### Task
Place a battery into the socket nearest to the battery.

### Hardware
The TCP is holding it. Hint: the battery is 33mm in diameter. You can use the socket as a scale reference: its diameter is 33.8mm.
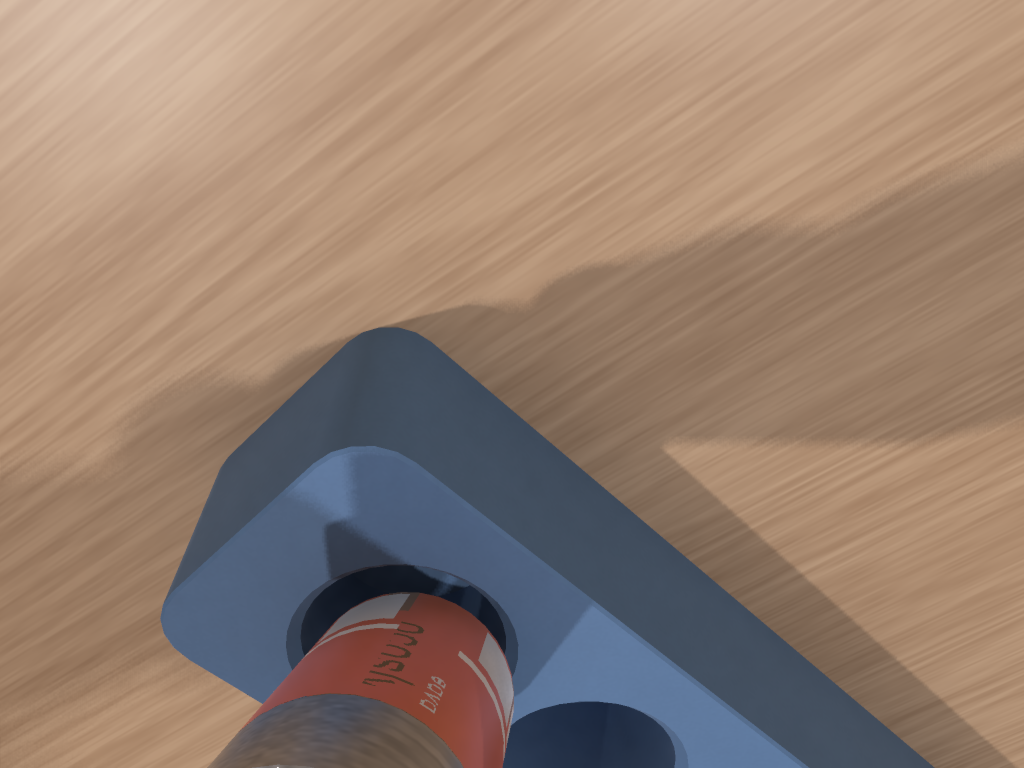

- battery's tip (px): (410, 694)
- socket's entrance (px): (402, 652)
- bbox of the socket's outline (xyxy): [298, 574, 505, 721]
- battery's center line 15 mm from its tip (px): (390, 734)
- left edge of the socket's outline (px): (298, 643)
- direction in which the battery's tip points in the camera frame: [0.08, -0.06, 1.00]
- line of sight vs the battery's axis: 23 deg
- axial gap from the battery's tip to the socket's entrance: 8 mm
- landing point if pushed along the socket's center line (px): (413, 658)

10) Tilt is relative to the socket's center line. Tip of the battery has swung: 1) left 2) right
2

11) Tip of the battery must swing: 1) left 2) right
1

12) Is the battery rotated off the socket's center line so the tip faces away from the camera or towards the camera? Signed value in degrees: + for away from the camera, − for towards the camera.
27

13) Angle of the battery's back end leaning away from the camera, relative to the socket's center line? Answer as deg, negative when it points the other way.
-27

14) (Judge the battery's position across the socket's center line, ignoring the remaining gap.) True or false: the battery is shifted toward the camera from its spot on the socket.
False
